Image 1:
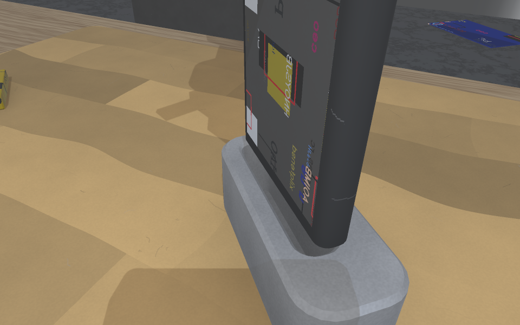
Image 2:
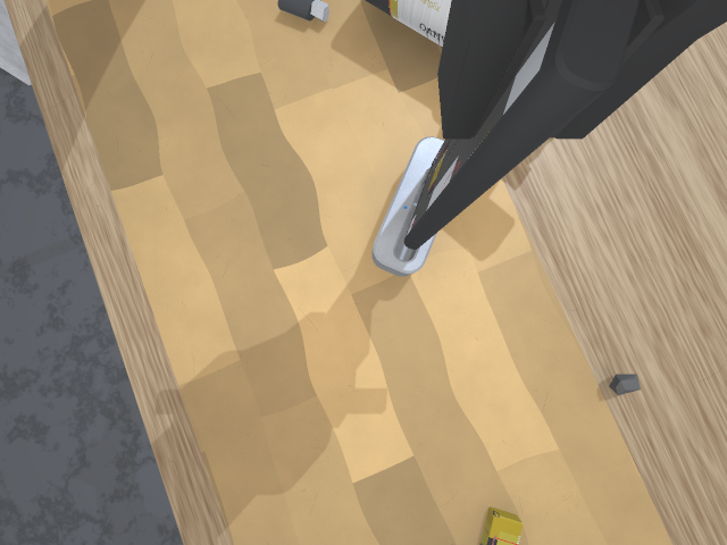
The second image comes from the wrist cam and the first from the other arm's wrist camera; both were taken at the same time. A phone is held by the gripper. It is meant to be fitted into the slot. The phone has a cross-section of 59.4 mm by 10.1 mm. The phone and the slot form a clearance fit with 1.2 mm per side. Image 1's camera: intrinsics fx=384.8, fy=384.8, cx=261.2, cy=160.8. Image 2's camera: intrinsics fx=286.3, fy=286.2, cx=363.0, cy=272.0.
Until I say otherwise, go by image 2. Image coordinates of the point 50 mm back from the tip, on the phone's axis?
[457, 161]
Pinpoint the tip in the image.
[426, 203]
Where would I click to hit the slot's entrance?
[420, 213]
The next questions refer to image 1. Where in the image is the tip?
[288, 180]
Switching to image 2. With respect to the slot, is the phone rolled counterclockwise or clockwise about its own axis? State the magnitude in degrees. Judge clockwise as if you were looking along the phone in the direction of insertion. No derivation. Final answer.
Counterclockwise, 3°
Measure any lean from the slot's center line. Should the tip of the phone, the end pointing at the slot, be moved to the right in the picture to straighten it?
Yes
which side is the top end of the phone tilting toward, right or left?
right
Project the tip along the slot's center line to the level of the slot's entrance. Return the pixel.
[424, 206]
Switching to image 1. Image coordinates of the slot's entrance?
[281, 186]
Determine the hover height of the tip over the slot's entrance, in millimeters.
6 mm
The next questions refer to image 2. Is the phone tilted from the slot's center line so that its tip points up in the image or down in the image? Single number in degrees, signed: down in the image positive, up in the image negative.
2
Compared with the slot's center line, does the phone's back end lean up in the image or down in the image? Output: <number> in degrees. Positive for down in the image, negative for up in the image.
-2
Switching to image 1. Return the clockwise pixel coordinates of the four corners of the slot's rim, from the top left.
[238, 143], [268, 139], [343, 246], [302, 257]
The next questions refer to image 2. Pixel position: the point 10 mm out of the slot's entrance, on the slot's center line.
[424, 209]
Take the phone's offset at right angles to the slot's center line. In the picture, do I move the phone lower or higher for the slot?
Move it lower in the picture.
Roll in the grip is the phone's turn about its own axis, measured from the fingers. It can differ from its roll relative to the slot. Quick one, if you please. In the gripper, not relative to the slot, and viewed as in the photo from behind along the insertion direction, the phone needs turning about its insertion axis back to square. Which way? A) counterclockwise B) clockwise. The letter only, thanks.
A
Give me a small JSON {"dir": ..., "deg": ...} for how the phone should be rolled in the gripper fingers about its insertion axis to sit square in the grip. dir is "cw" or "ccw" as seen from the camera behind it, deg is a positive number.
{"dir": "ccw", "deg": 21}
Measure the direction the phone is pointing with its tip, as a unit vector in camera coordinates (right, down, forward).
[-0.04, 0.11, 0.99]
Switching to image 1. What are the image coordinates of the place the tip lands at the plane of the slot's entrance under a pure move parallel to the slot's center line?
[287, 195]
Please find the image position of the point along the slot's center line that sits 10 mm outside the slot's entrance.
[283, 162]
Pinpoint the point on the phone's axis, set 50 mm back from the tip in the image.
[298, 22]
